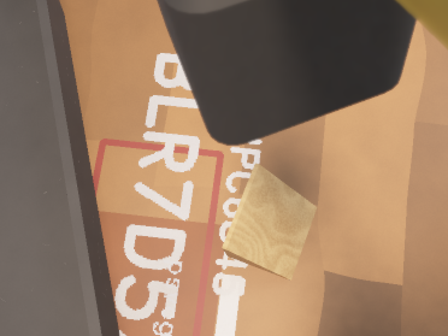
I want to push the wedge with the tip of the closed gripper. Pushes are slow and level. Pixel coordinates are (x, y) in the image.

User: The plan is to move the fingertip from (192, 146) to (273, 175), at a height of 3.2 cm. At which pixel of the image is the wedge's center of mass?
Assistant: (264, 224)

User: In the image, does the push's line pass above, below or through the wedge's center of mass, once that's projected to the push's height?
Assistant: Above it

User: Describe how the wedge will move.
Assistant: It slides, and turns clockwise by about 35° (seen from above).
